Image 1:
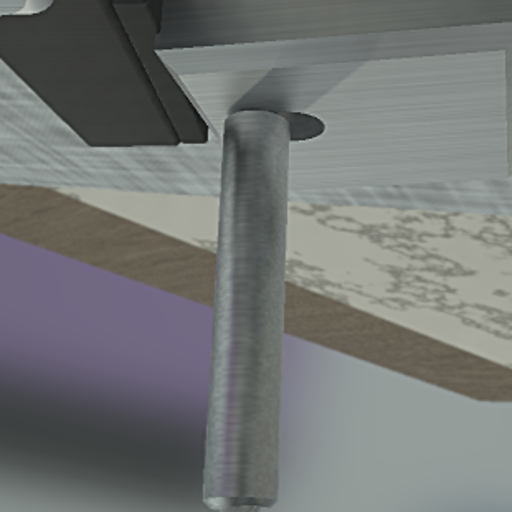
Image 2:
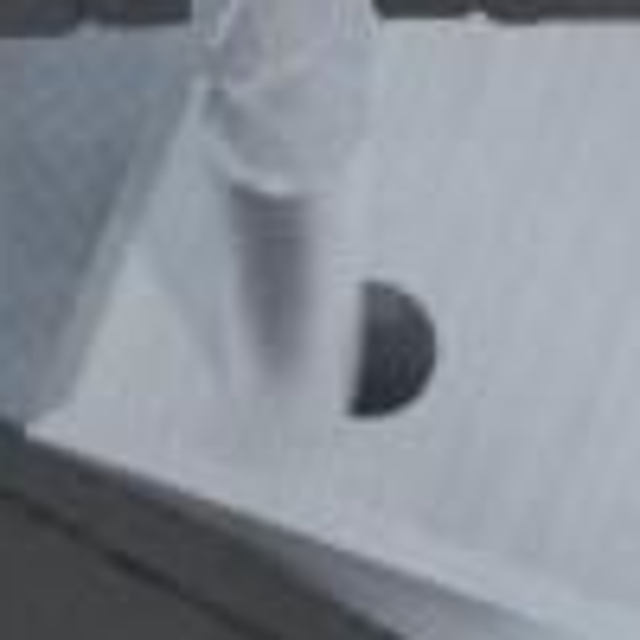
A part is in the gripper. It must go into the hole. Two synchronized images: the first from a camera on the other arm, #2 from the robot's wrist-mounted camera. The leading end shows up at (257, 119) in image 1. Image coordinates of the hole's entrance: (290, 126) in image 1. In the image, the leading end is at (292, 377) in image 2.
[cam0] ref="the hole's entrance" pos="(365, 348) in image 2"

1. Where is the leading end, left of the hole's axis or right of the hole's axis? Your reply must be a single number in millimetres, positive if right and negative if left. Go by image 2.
-2.5
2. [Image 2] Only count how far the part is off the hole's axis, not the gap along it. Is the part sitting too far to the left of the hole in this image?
Yes
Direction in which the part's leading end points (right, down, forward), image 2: [0.00, 0.25, 0.97]
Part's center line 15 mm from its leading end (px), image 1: (248, 313)
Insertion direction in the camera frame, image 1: [-0.01, -0.95, 0.31]
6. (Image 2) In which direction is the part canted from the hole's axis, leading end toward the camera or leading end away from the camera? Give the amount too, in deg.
0°
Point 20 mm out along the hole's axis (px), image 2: (393, 173)
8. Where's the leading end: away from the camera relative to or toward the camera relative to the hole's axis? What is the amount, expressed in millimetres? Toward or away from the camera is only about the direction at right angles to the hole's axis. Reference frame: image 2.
1.5 mm toward
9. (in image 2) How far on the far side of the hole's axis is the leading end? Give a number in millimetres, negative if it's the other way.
-1.5
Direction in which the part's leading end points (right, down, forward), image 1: [0.00, -0.94, 0.34]
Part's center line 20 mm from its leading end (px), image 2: (287, 200)
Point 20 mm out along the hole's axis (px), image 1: (285, 386)
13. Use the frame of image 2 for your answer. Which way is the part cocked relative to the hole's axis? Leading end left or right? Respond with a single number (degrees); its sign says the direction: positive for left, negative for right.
-2
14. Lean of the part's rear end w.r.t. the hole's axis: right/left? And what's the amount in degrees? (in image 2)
2° left
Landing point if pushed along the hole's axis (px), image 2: (292, 379)
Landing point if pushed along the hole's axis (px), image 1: (257, 117)
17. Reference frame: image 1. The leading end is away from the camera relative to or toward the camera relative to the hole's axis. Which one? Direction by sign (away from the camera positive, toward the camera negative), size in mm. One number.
-1.5
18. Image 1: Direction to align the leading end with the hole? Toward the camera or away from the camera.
Away
